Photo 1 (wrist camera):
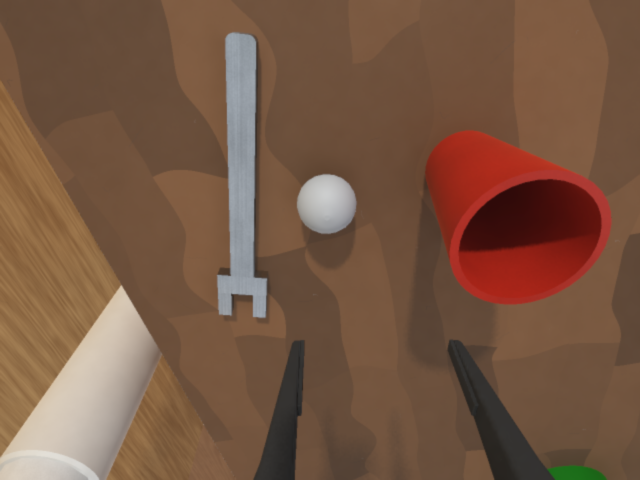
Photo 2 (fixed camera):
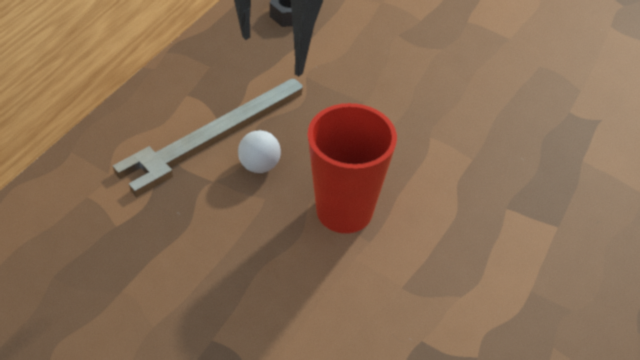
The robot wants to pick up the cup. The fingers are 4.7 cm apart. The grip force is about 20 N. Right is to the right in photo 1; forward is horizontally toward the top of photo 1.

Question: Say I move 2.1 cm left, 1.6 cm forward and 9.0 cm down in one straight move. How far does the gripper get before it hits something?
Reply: All the way

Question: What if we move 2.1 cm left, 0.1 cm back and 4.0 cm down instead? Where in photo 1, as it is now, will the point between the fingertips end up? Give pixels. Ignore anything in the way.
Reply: [313, 275]

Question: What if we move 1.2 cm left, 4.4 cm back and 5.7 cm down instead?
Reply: [332, 324]

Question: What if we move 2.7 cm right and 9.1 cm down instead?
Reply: [406, 216]

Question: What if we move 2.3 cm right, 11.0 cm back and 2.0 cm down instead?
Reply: [400, 473]

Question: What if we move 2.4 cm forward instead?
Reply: [382, 284]

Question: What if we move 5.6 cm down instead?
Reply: [361, 253]

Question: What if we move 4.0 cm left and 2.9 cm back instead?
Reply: [261, 403]

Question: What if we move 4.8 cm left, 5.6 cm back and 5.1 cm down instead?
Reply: [261, 351]
